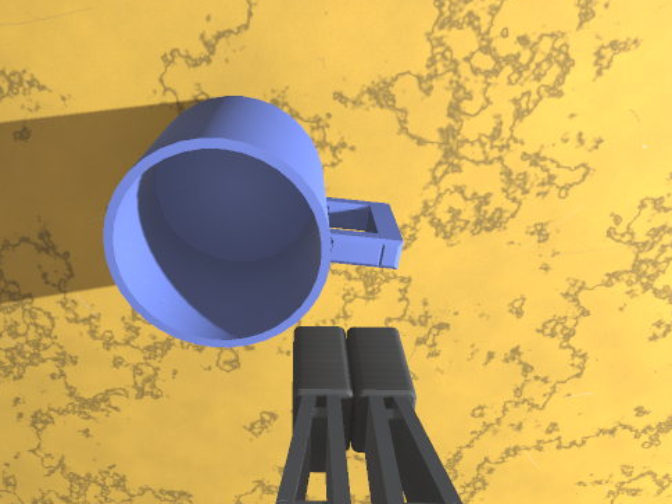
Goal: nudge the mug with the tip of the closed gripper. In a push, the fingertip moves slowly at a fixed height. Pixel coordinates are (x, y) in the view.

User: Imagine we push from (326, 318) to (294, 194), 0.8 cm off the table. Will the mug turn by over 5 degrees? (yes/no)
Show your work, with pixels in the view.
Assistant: In the view, it goes mostly up.
The center of mass is at (243, 210). Projected to the push's height, it's at (247, 192).
The push's line passes right of the center of mass.
Pushing up, right of the center of mass, turns it counterclockwise.
Answer: yes
